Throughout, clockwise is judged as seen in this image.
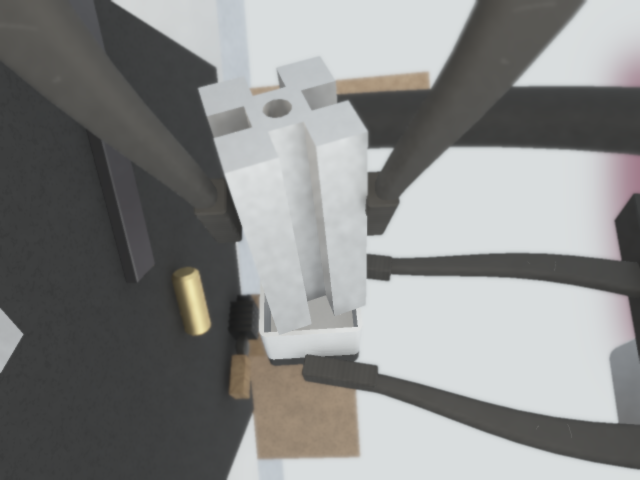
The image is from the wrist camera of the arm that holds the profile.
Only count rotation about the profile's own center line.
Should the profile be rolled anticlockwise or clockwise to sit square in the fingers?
clockwise
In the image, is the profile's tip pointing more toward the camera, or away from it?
away
